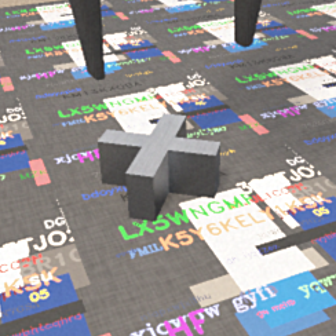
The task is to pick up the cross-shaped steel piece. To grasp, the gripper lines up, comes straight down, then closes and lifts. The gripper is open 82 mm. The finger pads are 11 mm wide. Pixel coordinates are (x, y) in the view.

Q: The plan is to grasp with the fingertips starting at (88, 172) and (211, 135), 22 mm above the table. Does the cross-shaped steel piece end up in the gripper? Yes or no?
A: Yes
